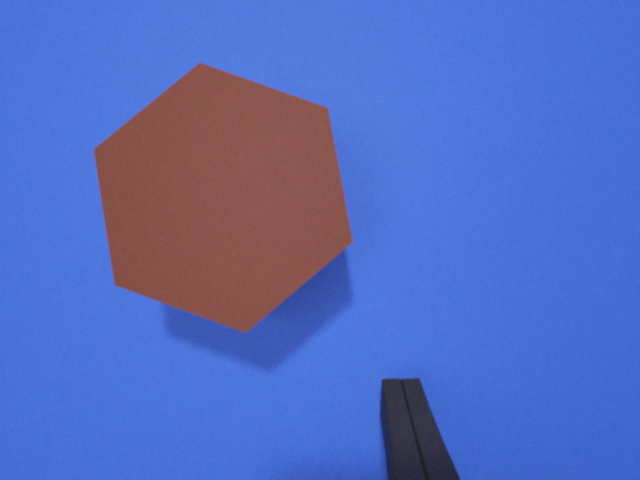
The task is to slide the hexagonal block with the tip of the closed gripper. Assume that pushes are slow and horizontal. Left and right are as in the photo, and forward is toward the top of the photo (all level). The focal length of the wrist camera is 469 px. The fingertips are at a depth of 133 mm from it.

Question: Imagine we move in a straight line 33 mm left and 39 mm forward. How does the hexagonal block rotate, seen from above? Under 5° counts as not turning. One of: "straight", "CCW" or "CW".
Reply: straight
